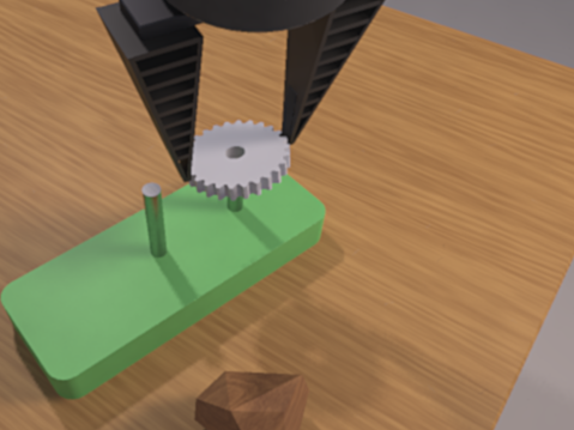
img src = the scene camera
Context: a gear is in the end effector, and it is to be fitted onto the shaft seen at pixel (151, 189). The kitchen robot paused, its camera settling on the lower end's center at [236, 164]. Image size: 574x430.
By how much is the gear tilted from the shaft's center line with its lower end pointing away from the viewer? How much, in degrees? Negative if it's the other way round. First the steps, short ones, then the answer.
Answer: If it were straight, the gear would be seen about 46° from end-on
It's seen about 51° from end-on
Its upper end leans 51 - 46 = 5° away from the viewer, so its lower end points toward the viewer
Answer: -5
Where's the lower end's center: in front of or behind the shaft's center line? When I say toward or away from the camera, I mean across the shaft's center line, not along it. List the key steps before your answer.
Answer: Lower end at [236, 164], shaft at [151, 189]
Gap along the axis ≈ 7.0 mm
Pushed straight on, it lands at [236, 174]
Its miss has a component of 11.6 px away from the viewer
Scale that way ≈ 1.45 px/mm
Offset = 11.6 / 1.45 = 8.0 mm
Answer: Behind
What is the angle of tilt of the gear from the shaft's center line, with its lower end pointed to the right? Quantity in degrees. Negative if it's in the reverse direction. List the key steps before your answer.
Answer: Lower end at [236, 164]
10 mm back along its center line: [234, 148]
If it were straight, that would be at [237, 149]
The difference has a component of 2.7 px to the left
At about 2.09 px/mm, that's 2.7 / 2.09 = 1.3 mm
Its upper end leans asin(1.3 / 10) = 7° that way, so its lower end points to the right
Answer: +7
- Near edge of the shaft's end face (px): [151, 196]
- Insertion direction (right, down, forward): [0.02, 0.60, 0.80]
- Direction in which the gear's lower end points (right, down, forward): [0.15, 0.67, 0.73]
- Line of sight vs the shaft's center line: 44°
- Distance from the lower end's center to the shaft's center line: 43.1 mm
